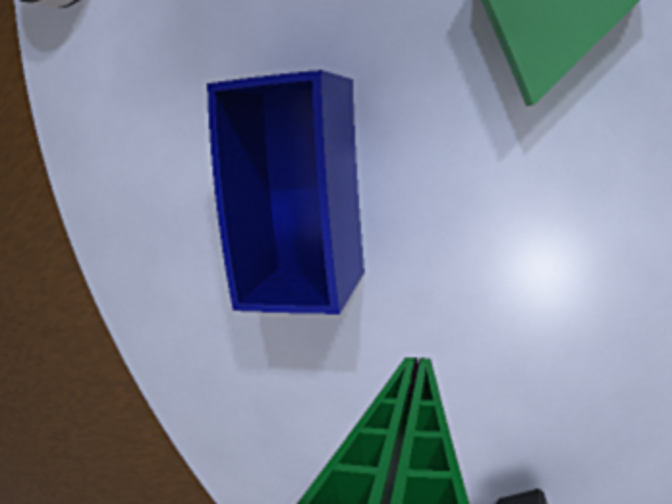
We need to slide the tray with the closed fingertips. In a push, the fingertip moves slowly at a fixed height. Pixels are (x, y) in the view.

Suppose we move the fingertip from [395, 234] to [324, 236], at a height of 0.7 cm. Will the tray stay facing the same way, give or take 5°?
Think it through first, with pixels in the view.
In the view, it goes mostly left.
The center of mass is at [294, 187]. Projected to the push's height, it's at [305, 182].
The push's line passes below the center of mass.
Pushing left, below the center of mass, turns it clockwise.
Answer: No.
